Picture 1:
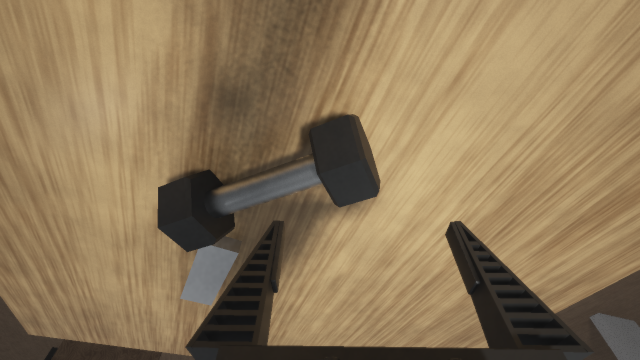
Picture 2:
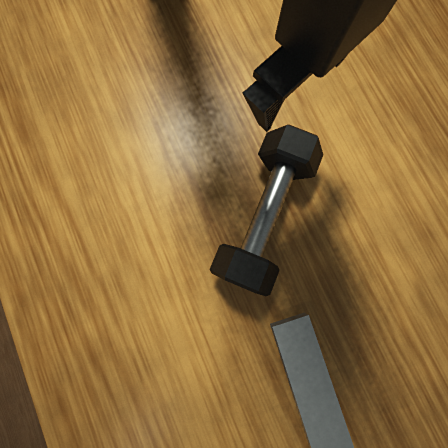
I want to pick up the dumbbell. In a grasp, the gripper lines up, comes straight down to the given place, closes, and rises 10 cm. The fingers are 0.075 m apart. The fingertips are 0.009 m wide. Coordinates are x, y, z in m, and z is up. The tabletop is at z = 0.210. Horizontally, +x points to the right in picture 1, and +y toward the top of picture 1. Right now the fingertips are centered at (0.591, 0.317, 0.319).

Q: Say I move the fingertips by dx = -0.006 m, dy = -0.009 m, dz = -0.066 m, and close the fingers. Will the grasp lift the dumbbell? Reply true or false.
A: false

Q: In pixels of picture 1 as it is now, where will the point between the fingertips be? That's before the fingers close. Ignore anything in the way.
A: (344, 158)

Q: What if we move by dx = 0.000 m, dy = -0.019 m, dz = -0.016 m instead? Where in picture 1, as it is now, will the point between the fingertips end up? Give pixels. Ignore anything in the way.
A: (359, 226)

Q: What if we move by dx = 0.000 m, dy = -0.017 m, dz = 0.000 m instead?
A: (362, 249)

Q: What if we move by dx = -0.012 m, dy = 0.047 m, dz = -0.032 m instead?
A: (341, 101)

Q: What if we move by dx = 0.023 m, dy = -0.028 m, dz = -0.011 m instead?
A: (399, 245)

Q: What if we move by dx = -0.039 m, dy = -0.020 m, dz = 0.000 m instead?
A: (285, 251)

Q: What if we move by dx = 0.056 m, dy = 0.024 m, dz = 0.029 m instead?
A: (551, 250)

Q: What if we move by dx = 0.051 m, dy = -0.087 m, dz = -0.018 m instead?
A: (423, 288)
